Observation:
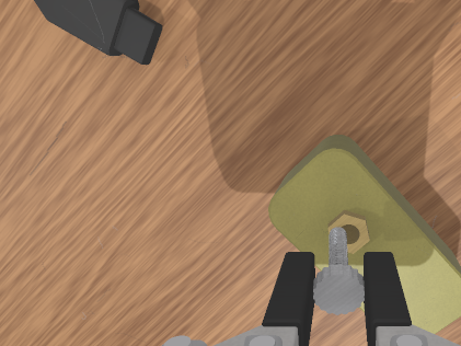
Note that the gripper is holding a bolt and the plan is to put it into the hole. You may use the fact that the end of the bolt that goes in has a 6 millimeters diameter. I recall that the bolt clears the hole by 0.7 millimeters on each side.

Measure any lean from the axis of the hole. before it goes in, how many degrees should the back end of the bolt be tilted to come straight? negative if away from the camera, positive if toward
+9°
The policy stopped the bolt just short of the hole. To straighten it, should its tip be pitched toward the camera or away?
Its tip should be pitched away from the camera.
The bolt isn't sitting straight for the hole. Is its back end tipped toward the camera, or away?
Away
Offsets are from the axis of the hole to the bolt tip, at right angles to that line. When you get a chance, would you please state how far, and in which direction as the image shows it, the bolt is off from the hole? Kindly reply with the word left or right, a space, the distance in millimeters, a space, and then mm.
left 3.7 mm
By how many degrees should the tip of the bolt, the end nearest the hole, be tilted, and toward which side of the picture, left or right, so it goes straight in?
3° to the right
